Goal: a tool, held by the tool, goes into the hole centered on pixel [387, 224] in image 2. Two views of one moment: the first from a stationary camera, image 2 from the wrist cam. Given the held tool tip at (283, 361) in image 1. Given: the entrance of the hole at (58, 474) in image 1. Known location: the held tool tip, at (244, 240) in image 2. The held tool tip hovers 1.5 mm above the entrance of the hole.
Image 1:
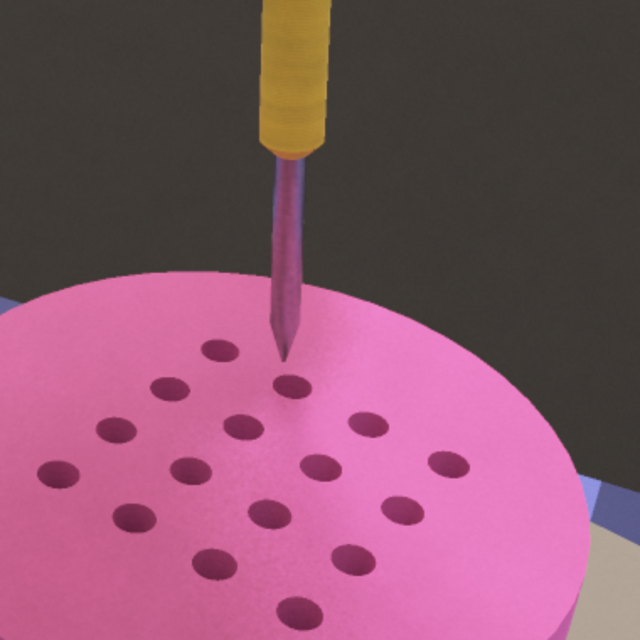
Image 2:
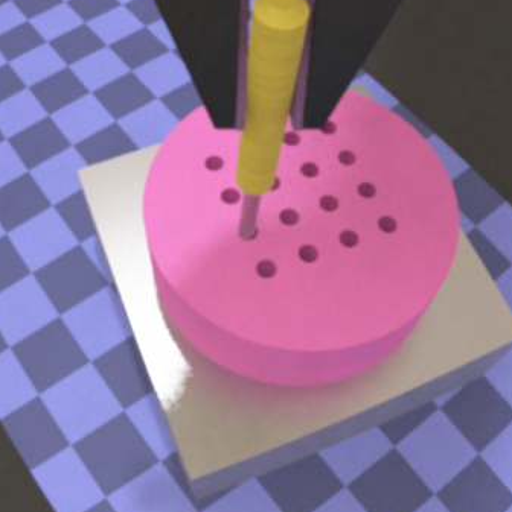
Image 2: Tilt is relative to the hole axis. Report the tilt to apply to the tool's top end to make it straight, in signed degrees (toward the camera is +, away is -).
-6°

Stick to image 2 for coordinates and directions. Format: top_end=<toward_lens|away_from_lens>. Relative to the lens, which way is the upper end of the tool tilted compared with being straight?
top_end=toward_lens

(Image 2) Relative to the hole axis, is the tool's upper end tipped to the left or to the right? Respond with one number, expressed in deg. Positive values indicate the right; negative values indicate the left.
4

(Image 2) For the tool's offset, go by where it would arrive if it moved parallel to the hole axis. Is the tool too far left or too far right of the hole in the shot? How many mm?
Left, 36.0 mm

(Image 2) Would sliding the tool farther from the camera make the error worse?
No

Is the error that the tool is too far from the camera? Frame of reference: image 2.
No
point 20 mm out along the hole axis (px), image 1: (67, 348)
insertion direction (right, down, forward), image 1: [-0.05, 0.85, 0.53]
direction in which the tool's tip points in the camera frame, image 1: [0.03, 0.89, 0.46]
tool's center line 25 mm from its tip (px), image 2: (251, 197)
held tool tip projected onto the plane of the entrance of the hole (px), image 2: (244, 243)
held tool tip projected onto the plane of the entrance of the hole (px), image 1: (282, 369)

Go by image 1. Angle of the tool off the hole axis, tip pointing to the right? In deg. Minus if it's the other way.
5

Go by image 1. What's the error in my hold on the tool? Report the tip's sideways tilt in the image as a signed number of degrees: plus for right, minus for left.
5°
